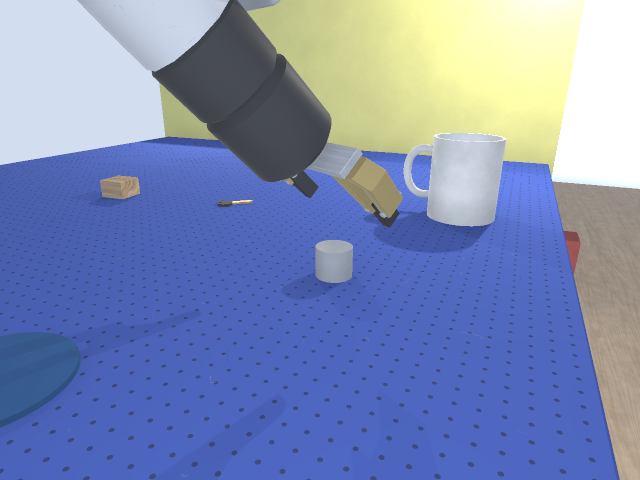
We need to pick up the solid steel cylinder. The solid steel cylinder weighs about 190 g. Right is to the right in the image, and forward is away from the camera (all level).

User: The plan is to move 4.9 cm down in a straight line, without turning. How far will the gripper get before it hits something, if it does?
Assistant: All the way
